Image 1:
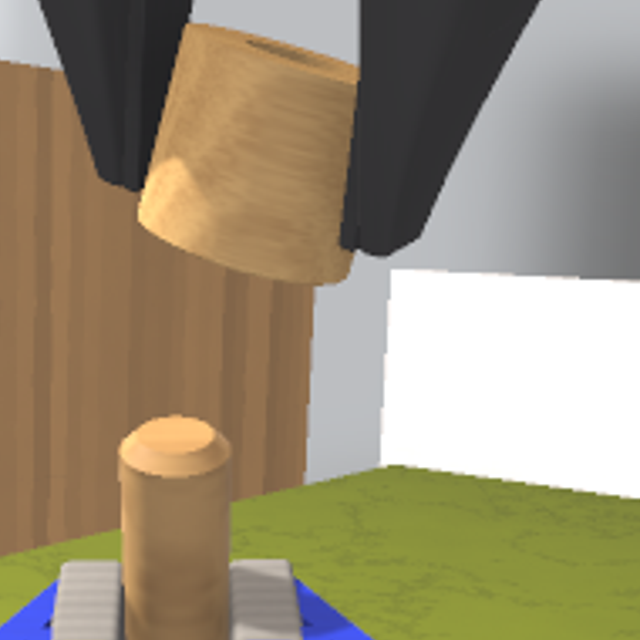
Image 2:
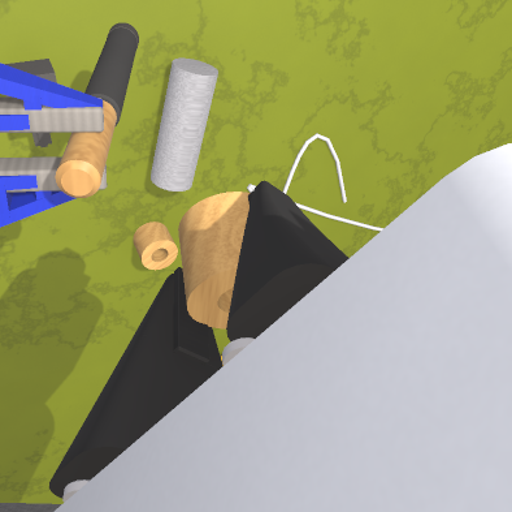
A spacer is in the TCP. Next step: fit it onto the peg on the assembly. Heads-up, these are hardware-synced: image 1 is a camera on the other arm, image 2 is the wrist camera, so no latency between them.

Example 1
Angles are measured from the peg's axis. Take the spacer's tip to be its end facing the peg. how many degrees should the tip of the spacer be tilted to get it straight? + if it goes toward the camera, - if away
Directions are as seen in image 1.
-6°

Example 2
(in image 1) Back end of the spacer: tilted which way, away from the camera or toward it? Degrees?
Away from the camera, 6°

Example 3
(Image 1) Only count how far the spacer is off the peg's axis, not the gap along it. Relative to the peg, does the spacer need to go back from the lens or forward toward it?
Forward toward the lens, 31.1 mm.

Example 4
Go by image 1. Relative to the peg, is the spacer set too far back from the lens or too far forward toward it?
Too far back from the lens, 31.1 mm.

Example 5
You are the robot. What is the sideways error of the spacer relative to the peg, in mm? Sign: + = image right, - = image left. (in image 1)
+5.8 mm

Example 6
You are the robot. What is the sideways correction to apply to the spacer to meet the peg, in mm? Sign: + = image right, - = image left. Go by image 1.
-5.8 mm

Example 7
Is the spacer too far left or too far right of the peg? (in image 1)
right

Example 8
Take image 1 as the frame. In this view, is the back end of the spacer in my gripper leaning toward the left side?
No

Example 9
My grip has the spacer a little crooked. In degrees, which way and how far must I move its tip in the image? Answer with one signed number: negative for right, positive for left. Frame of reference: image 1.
-15°

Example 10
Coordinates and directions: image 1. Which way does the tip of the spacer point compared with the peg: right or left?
Left
